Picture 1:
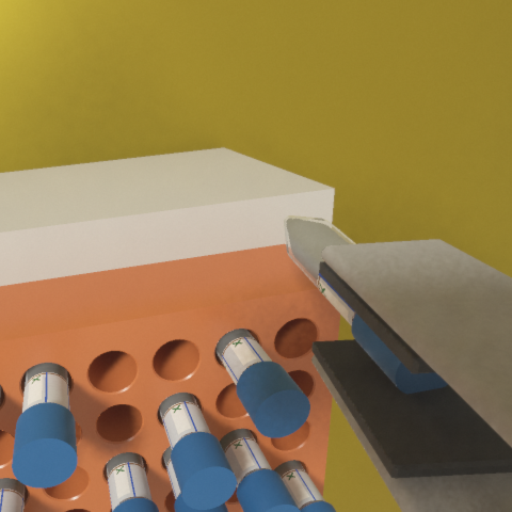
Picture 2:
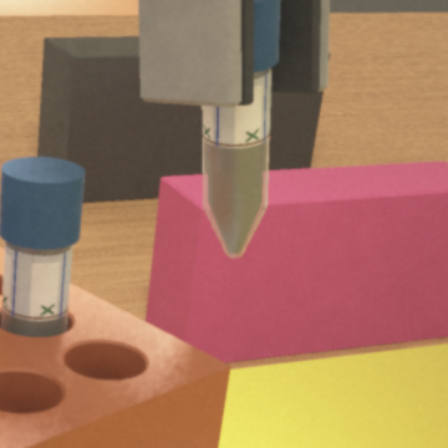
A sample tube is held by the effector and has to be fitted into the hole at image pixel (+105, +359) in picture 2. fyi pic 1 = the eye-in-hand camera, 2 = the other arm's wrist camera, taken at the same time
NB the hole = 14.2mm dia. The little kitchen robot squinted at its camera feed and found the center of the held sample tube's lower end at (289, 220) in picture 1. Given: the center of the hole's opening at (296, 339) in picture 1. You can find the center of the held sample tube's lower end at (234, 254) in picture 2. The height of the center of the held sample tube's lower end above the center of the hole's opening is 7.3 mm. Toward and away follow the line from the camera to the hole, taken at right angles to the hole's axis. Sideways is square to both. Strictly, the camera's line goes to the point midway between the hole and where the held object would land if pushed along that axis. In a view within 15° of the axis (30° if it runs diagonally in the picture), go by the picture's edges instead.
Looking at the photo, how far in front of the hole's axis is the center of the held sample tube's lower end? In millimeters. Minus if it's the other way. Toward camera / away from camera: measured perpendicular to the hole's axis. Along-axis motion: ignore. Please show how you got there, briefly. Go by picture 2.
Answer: Picture 2: tip at (234, 254), hole at (105, 359)
Picture 1: tip at (289, 220), hole at (296, 339)
Let g be the gap along the axis, d the offset away from picture 2's camera, and s the offset to the right in picture 2
s ≈ 21.0 mm
In picture 2 it looks 22.7 mm out along the axis: 0.89 g + 0.46 d - 0.03 s = 22.7
In picture 1 it looks -22.5 mm out along the axis: 0.68 g - 0.73 d - 0.03 s = -22.5
Solving: g = 7.2 mm, d = 36.7 mm
So: -36.7

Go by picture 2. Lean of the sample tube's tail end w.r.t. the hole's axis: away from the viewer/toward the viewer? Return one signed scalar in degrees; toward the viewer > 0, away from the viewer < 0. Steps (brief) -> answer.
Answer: If it were straight, the sample tube would be seen about 69° from end-on
It's seen about 61° from end-on
Its tail end leans 69 - 61 = 8° toward the viewer, so its tip points away from the viewer
So: 8

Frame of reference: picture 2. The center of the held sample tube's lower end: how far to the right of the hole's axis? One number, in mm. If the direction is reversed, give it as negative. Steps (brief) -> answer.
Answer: Tip at (234, 254), hole at (105, 359)
Gap along the axis ≈ 7.3 mm
Pushed straight in, it lands at (229, 288)
Its miss has a component of 114.4 px to the right
Scale that way ≈ 5.45 px/mm
Offset = 114.4 / 5.45 = 21.0 mm
So: 21.0
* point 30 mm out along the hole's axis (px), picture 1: (358, 403)
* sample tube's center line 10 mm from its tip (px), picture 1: (308, 239)
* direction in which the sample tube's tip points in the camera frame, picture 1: [-0.19, -0.51, 0.84]
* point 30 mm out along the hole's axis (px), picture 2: (120, 192)
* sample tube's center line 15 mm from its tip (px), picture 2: (235, 184)
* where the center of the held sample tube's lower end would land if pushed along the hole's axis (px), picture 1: (275, 213)
